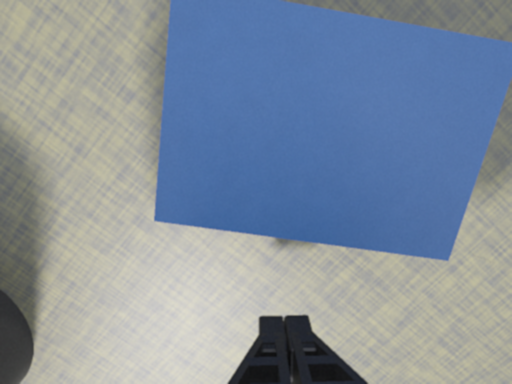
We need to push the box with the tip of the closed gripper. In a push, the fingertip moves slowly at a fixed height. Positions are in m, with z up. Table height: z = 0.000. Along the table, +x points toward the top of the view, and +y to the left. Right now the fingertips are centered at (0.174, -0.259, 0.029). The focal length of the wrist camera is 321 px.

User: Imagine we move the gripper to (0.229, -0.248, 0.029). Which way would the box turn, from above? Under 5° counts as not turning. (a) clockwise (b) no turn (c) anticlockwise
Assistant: a

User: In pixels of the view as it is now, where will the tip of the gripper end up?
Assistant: (248, 160)

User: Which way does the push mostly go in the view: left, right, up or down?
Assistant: up

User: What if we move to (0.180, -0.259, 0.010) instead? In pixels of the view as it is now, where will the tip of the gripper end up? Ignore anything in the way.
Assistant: (278, 281)

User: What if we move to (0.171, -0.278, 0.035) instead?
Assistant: (347, 352)

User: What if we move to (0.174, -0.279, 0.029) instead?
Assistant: (344, 329)
